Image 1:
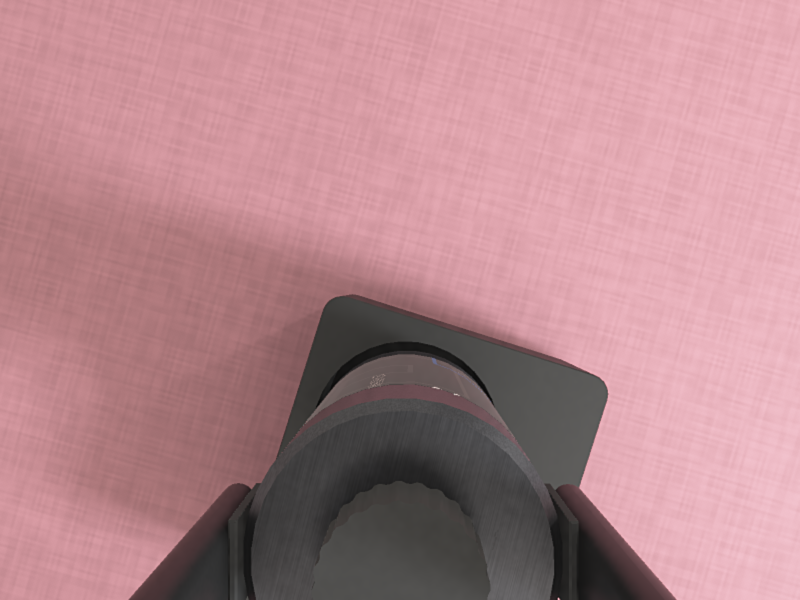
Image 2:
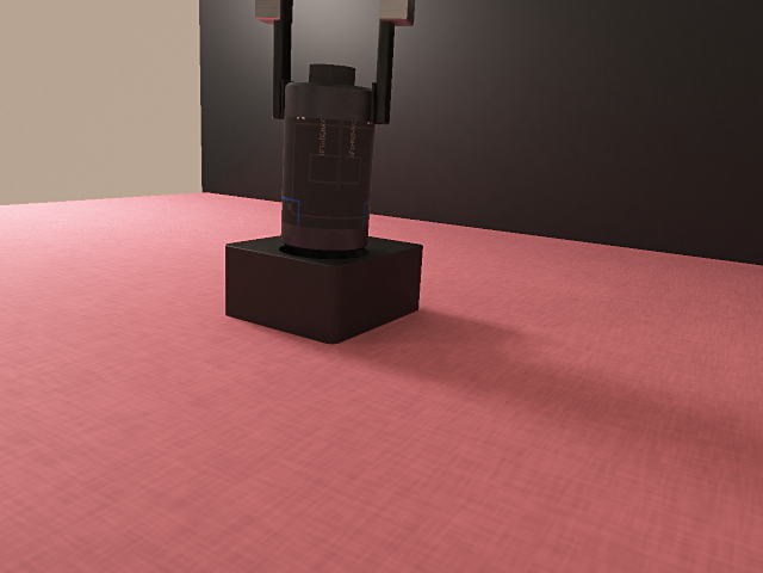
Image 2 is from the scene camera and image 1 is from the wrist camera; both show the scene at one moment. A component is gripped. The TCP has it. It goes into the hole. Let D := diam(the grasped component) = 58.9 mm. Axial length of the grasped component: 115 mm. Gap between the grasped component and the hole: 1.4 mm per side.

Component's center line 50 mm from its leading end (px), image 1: (405, 482)
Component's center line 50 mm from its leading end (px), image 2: (327, 170)
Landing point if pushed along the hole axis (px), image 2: (324, 249)
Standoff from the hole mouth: 3.6 mm
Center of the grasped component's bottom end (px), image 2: (324, 244)
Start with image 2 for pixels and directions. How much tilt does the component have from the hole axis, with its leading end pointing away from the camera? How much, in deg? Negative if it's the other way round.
0.4
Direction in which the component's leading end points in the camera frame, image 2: [-0.07, 0.97, 0.24]
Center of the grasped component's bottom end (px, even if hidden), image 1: (407, 440)
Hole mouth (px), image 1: (405, 434)
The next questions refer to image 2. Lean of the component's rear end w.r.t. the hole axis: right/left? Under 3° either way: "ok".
ok
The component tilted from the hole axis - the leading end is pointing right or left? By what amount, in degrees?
Left, 0.7°
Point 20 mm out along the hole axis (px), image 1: (405, 448)
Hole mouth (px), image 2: (324, 250)
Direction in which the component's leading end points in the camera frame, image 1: [0.02, -0.01, 1.00]
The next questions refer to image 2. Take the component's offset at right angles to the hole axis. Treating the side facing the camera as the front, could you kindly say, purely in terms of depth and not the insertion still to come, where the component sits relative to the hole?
Behind it
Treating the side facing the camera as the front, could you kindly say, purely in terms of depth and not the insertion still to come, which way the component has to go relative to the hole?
Toward the front
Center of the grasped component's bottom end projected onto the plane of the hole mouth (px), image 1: (407, 438)
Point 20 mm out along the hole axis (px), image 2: (325, 220)
